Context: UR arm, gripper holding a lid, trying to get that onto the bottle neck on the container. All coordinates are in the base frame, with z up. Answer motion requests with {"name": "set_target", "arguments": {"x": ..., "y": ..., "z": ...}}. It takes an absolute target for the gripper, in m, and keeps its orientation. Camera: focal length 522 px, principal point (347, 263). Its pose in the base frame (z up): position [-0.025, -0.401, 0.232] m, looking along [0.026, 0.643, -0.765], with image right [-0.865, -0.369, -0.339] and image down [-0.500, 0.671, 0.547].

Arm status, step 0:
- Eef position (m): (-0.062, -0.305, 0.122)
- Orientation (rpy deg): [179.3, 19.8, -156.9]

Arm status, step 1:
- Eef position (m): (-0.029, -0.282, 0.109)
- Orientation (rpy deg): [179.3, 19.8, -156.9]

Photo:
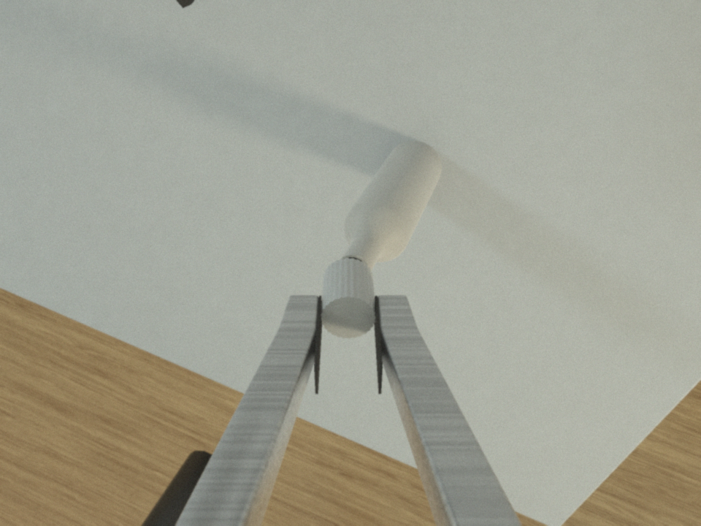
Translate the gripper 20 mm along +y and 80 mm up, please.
{"name": "set_target", "arguments": {"x": -0.029, "y": -0.262, "z": 0.189}}
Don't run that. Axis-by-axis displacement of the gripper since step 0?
(0.033, 0.023, -0.013)
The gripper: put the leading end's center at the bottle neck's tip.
{"name": "set_target", "arguments": {"x": -0.029, "y": -0.282, "z": 0.103}}
